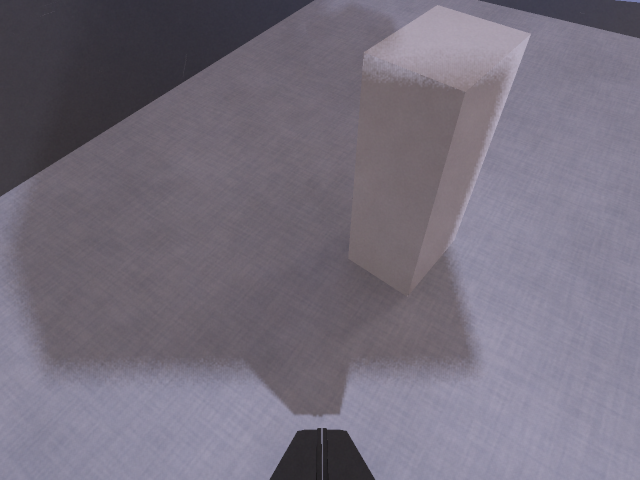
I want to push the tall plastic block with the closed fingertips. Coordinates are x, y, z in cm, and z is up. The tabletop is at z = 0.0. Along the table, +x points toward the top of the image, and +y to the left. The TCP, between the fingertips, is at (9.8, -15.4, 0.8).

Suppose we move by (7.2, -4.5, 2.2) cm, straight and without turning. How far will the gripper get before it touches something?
About 6.3 cm
